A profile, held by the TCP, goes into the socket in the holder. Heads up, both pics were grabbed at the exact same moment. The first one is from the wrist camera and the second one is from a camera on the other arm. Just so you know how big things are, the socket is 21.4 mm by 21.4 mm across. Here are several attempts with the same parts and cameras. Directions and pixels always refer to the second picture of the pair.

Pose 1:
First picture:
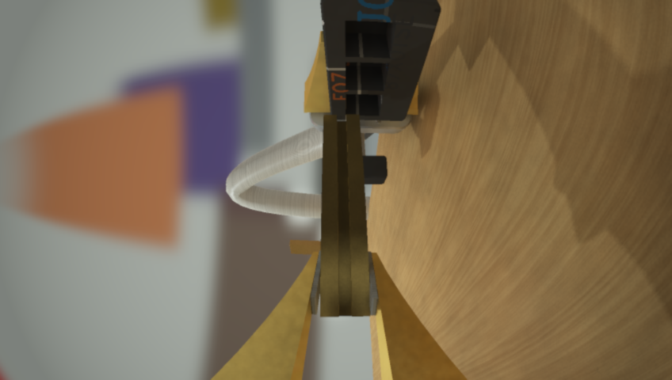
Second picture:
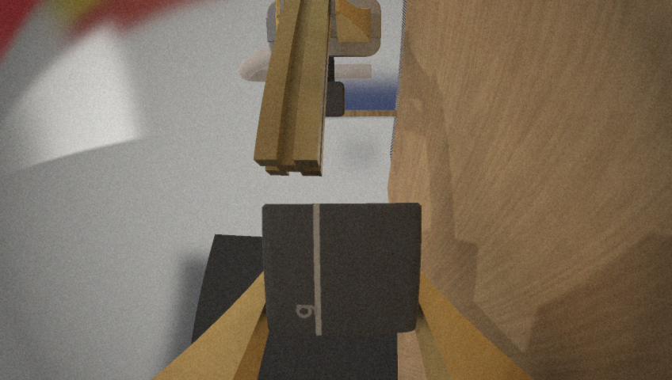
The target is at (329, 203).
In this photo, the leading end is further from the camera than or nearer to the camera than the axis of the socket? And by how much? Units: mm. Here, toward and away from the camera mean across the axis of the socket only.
Nearer, 3.1 mm
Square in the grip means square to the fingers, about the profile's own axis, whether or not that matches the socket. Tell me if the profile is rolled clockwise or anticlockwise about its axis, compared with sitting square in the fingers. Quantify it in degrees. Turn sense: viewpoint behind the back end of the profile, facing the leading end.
0°
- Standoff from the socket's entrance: 11.9 mm

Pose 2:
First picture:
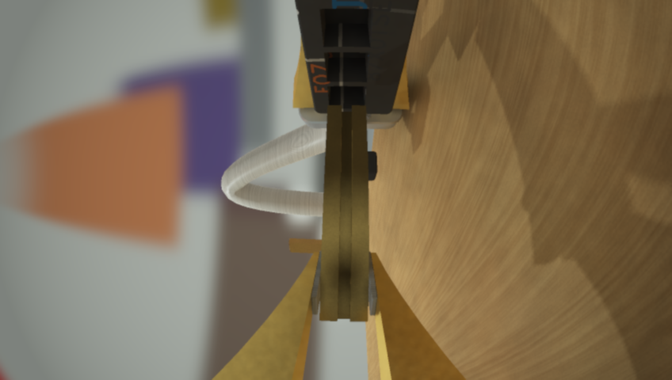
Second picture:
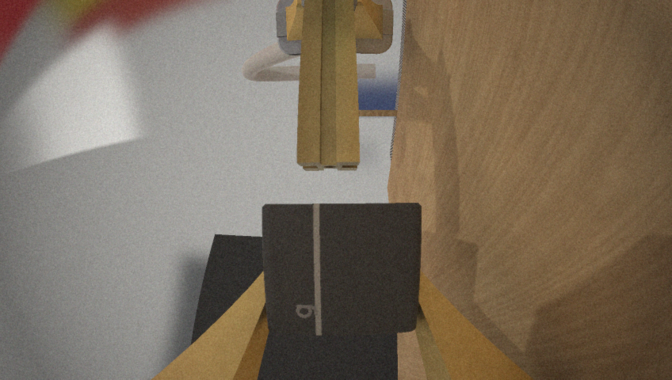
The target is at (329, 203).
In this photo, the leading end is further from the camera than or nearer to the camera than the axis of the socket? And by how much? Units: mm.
0.0 mm
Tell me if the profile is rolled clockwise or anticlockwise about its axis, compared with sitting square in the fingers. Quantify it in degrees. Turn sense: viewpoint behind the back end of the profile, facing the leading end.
0°
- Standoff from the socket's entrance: 13.0 mm

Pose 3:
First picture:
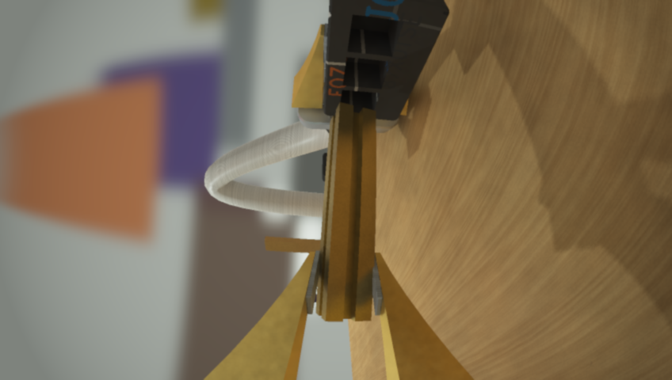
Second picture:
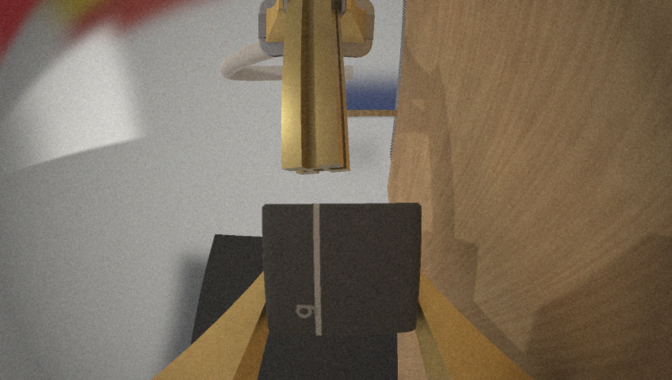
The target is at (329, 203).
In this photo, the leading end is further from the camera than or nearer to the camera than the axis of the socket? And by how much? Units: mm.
Further, 3.1 mm
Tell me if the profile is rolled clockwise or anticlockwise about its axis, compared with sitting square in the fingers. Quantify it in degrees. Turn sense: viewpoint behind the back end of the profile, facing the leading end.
Clockwise, 18°
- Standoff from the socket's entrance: 12.3 mm

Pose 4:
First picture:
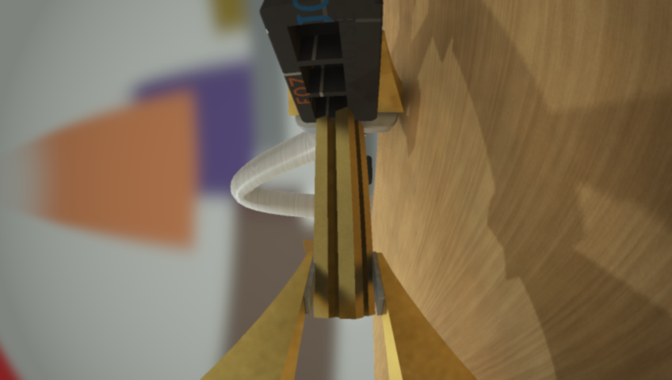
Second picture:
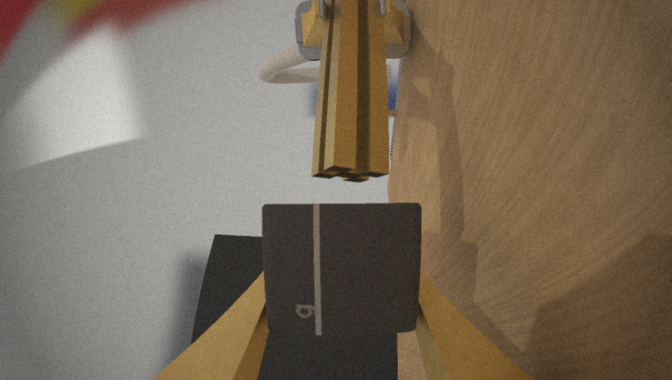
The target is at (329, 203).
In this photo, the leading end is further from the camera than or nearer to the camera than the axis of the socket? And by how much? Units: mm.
Nearer, 2.3 mm
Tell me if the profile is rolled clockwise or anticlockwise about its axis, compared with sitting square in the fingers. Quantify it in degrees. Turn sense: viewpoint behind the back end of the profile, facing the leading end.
Anticlockwise, 29°
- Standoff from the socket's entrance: 9.6 mm

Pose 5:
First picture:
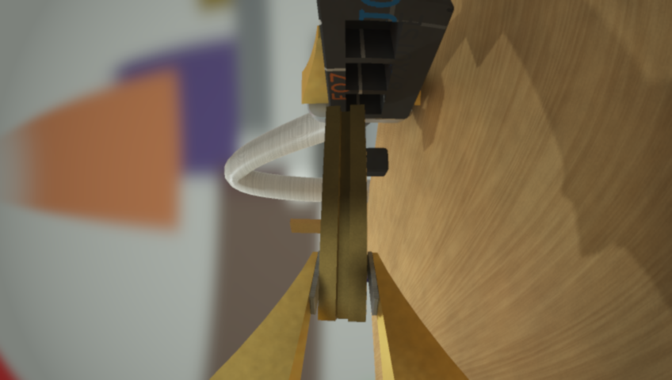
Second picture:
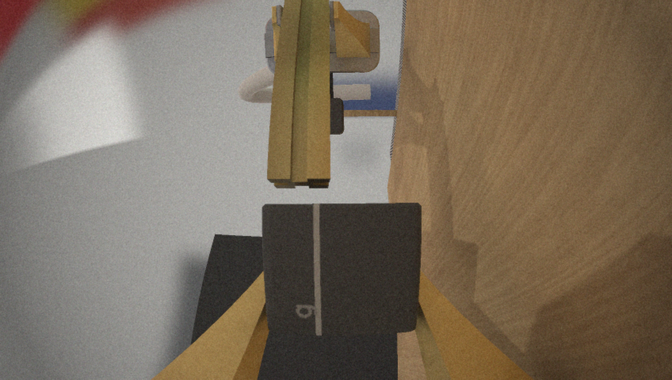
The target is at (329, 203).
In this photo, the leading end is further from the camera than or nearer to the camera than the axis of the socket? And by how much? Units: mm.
Nearer, 0.1 mm
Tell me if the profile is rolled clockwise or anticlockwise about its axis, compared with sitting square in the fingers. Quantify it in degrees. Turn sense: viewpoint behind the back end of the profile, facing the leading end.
Anticlockwise, 5°
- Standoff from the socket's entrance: 6.9 mm

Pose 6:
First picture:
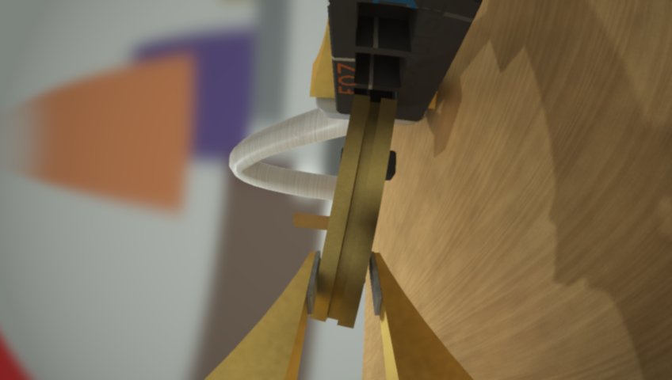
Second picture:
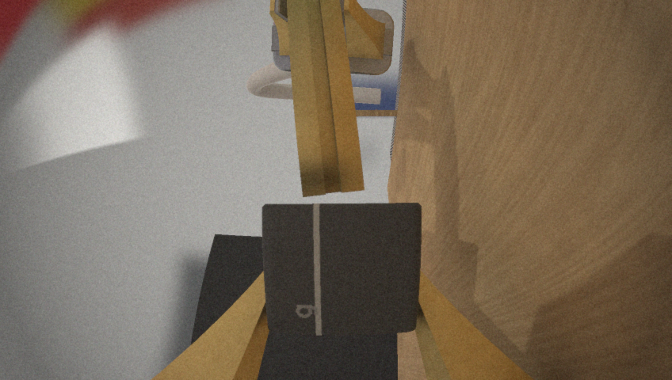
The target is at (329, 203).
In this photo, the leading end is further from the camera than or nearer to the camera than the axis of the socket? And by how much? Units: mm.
Further, 2.1 mm
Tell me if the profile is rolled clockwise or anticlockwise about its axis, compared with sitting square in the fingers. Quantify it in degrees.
Anticlockwise, 7°
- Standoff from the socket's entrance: 4.1 mm
